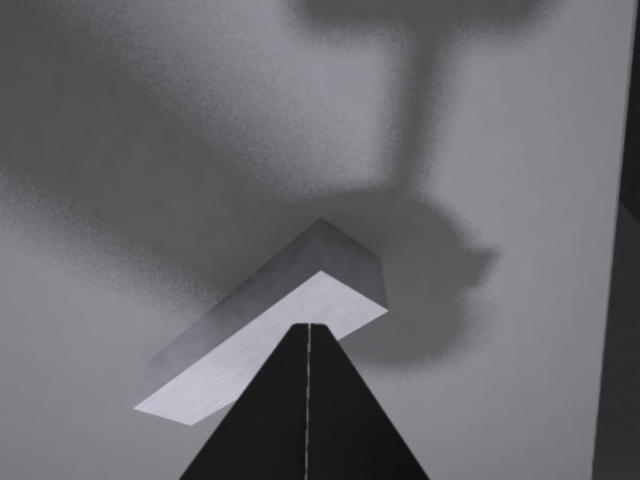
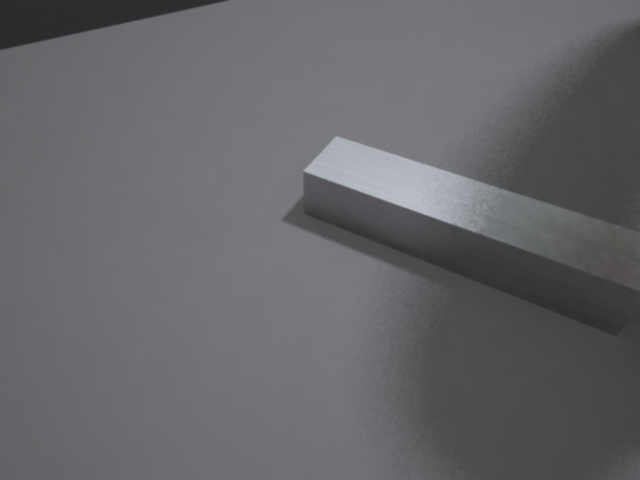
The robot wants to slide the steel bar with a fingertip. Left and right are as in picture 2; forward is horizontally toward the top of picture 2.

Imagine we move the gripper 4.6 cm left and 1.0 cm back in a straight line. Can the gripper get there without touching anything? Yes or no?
Yes
